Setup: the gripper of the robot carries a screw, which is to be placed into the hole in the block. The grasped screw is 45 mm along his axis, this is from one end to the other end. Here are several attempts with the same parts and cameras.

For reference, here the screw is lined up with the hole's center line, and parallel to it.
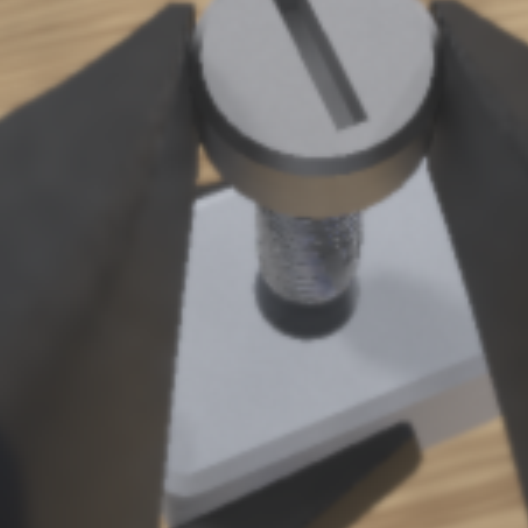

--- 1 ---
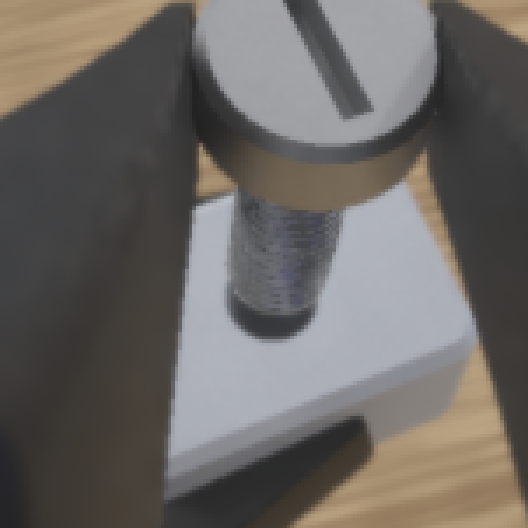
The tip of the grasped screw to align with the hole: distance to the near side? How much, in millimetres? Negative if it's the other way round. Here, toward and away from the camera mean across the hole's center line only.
-8.6
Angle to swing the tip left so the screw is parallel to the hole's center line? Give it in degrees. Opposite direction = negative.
-3
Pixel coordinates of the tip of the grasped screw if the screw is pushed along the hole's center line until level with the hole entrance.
(271, 358)
